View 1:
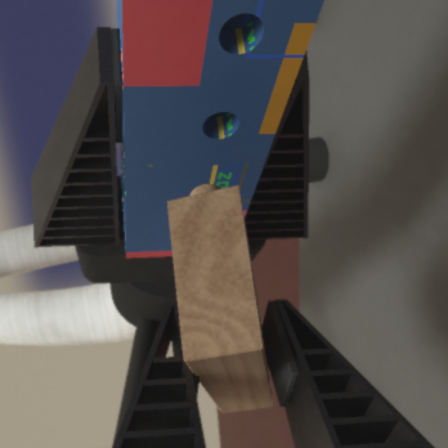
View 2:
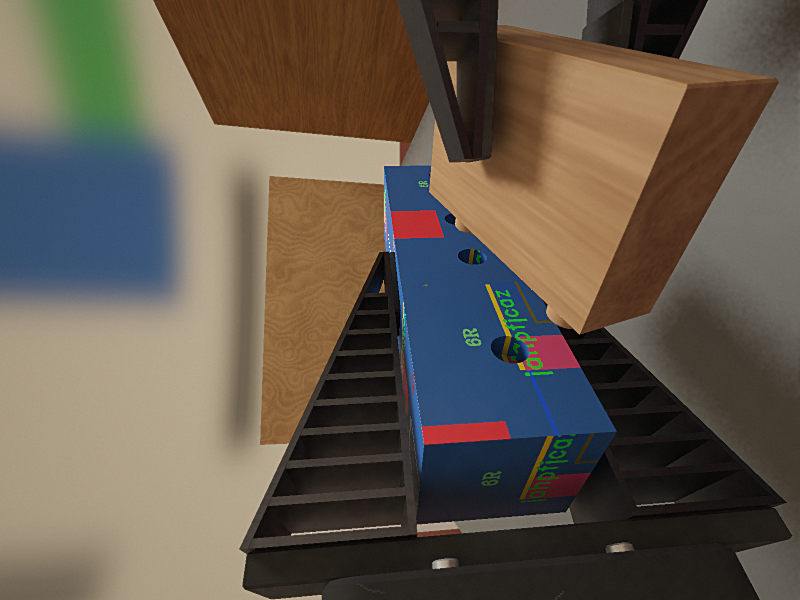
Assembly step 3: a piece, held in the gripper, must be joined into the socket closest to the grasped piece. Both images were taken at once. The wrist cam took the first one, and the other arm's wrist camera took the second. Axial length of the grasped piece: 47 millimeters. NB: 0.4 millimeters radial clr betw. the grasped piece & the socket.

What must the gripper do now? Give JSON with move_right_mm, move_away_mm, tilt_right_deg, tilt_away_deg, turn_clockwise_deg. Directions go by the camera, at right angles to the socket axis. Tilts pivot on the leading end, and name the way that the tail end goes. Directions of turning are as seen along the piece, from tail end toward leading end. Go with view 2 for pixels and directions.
{"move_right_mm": -4.0, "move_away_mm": 4.8, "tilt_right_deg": -1, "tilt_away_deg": 0, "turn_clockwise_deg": 17}
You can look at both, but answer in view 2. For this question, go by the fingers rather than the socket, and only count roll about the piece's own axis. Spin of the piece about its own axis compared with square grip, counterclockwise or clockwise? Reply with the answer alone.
Counterclockwise
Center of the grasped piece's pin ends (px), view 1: [217, 233]
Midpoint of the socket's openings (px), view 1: [209, 178]
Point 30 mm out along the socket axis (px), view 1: [219, 271]
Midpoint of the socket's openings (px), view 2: [488, 296]
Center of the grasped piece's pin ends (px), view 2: [510, 265]
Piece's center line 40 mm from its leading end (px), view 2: [554, 90]
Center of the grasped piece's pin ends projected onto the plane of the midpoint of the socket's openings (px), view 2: [500, 309]
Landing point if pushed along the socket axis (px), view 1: [212, 191]
